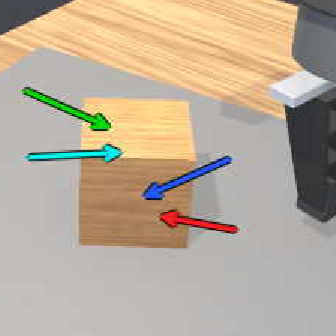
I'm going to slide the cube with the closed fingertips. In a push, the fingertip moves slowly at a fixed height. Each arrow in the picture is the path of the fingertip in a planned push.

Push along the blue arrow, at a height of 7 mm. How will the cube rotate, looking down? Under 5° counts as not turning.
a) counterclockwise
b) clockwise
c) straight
a
